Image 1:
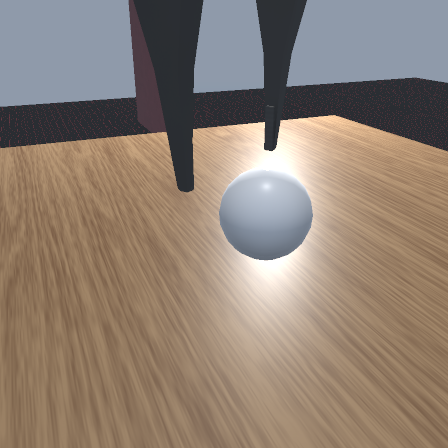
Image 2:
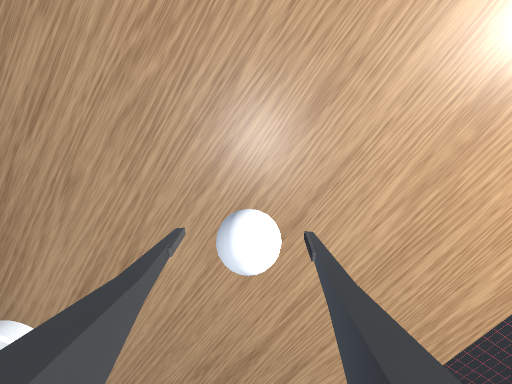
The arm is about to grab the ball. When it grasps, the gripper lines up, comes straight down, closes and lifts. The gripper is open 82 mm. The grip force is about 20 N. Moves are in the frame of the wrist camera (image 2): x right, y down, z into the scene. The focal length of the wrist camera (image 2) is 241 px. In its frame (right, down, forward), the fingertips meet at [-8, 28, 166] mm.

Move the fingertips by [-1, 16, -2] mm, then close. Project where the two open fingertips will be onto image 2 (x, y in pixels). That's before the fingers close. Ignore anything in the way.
[182, 254] and [302, 258]

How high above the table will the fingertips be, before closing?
57 mm

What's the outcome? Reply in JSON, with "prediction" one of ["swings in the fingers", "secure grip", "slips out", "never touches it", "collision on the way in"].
{"prediction": "never touches it"}
